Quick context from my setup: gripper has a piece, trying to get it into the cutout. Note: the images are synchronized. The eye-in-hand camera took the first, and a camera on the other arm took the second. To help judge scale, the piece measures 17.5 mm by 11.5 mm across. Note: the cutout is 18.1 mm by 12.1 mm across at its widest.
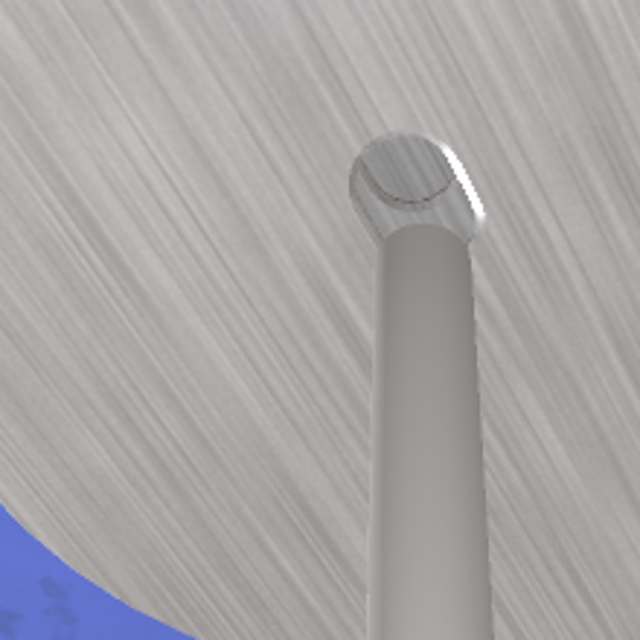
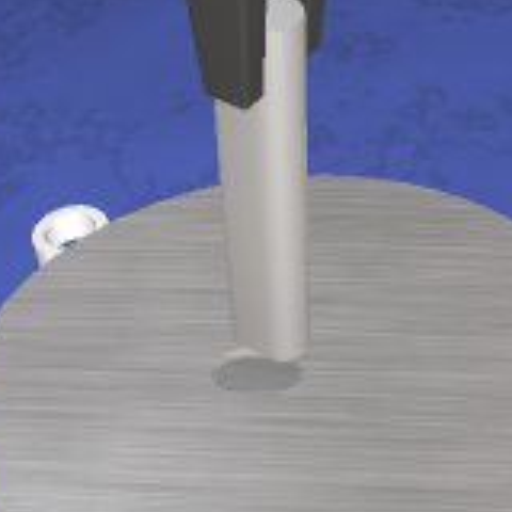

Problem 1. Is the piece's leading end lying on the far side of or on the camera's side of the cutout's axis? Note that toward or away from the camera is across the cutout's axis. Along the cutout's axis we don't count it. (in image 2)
camera's side

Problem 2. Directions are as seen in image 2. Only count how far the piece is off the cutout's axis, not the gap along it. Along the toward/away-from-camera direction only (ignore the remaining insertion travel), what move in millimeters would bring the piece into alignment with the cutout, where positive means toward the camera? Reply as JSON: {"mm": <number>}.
{"mm": -4}

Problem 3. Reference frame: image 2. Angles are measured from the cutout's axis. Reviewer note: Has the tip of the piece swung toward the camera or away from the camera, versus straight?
The tip has swung 8.0° away from the camera.

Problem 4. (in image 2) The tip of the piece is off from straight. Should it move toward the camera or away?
toward

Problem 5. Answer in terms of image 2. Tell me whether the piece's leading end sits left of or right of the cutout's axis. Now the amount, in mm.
right, 4 mm

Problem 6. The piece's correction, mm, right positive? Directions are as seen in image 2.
-4 mm

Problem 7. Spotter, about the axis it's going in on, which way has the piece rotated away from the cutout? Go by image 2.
Clockwise

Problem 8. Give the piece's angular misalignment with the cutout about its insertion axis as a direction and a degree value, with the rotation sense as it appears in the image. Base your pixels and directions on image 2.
clockwise 26.6 deg

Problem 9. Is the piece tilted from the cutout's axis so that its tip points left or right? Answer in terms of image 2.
left

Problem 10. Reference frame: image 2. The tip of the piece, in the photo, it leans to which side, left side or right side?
left
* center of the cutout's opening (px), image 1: [417, 205]
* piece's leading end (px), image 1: [423, 288]
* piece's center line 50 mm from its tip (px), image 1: [428, 562]
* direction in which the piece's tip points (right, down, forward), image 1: [-0.03, -0.67, 0.74]
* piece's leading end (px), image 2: [271, 334]
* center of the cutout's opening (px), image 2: [257, 370]
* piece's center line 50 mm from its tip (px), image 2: [261, 150]
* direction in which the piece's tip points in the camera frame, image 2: [-0.08, 0.60, 0.80]
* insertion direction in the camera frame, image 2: [-0.01, 0.70, 0.72]
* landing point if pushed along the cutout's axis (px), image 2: [276, 379]
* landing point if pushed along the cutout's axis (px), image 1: [414, 246]
